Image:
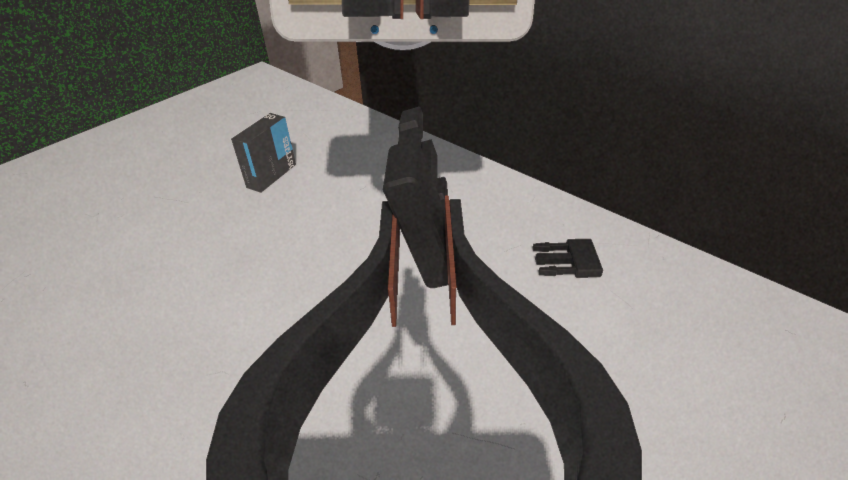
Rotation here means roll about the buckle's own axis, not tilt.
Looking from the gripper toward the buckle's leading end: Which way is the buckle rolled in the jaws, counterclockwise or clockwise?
counterclockwise

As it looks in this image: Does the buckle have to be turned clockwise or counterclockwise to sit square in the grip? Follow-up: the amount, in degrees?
clockwise, 17°

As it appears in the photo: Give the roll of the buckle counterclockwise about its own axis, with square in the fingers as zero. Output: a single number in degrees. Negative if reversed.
17
